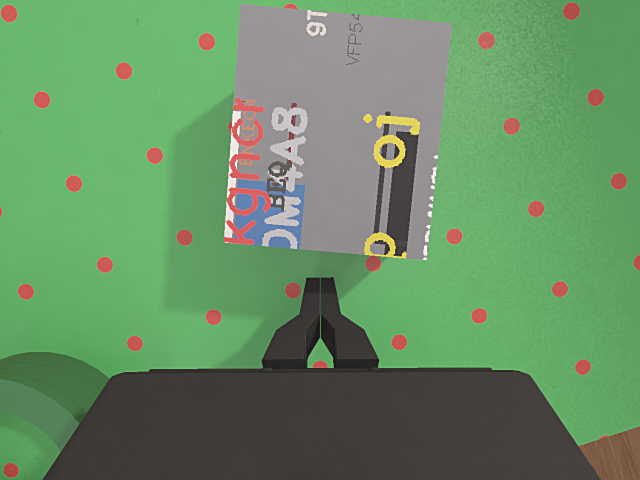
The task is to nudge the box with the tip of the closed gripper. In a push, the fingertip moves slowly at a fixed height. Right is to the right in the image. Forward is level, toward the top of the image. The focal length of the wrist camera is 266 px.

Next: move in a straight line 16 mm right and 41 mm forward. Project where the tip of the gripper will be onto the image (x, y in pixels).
(352, 205)

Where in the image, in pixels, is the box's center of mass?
(332, 150)

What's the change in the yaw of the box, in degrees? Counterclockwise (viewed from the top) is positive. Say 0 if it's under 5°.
13
